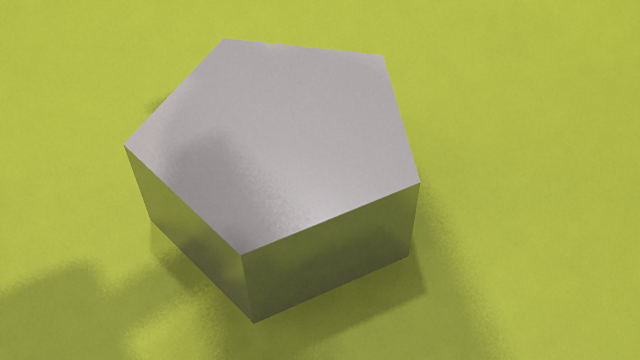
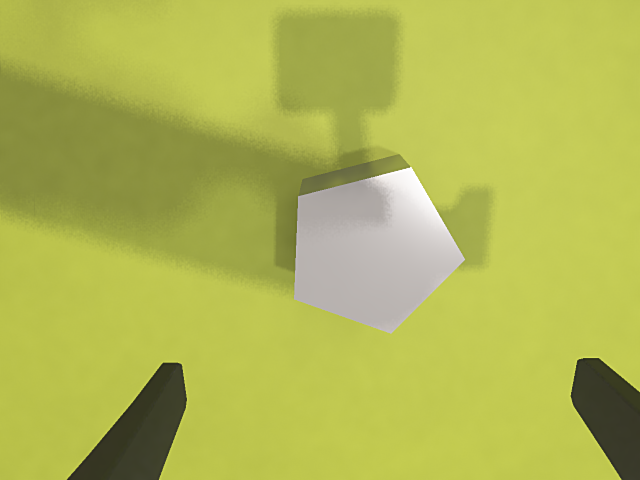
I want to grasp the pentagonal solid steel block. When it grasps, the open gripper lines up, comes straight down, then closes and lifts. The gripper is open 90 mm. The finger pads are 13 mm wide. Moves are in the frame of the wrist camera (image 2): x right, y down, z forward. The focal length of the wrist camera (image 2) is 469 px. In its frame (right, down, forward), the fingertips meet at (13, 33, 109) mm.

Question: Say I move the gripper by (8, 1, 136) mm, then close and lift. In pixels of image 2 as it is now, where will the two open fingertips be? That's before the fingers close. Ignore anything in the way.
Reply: (274, 306) and (447, 303)

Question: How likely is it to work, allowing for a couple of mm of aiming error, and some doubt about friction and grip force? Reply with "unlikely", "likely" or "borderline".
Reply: unlikely

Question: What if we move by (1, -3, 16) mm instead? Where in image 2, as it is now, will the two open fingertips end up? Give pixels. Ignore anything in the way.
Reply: (204, 354) and (544, 350)

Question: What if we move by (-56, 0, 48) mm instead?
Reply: (57, 339) and (325, 336)

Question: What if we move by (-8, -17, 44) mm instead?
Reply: (200, 288) and (476, 284)

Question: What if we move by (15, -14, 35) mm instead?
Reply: (265, 302) and (561, 297)

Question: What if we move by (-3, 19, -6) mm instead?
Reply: (162, 474) and (573, 471)
